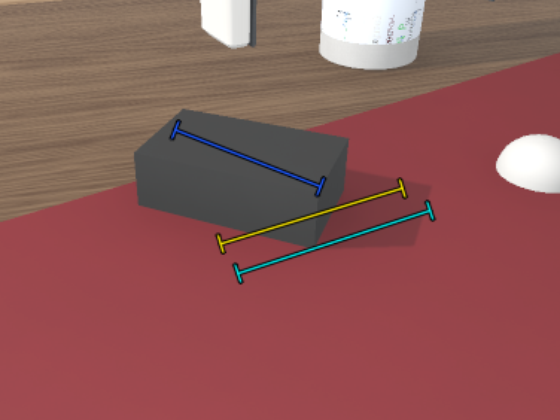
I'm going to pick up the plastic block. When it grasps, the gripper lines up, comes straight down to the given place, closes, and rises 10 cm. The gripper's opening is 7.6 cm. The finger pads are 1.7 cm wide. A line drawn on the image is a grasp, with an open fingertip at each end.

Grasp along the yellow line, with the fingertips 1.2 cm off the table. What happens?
It slips out as the fingers close.
